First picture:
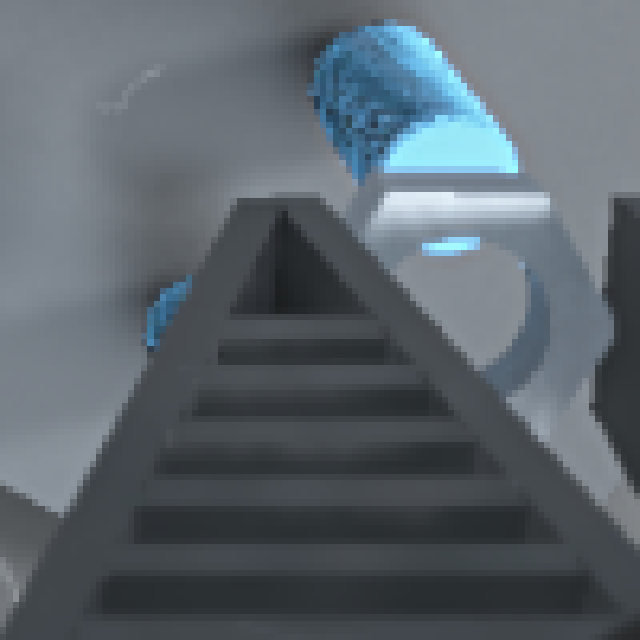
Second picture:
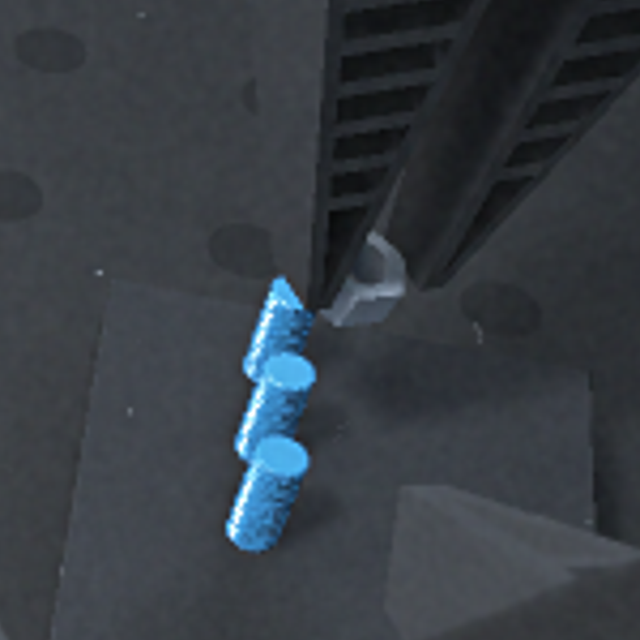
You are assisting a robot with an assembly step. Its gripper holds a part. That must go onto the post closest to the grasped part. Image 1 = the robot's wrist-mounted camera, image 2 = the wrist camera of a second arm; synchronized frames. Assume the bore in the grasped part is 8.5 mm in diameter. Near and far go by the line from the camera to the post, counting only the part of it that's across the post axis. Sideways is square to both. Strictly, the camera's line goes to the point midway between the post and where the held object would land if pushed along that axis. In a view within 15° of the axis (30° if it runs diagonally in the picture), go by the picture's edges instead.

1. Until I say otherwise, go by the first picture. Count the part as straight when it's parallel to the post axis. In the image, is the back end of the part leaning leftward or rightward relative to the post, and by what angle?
Leftward, 6°

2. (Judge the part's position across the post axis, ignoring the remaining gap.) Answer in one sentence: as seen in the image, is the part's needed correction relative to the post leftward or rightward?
Its needed correction is rightward.

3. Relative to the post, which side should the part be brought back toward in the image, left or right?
Right

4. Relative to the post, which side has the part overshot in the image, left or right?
Left

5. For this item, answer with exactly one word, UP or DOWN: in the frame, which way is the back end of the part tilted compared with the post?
UP
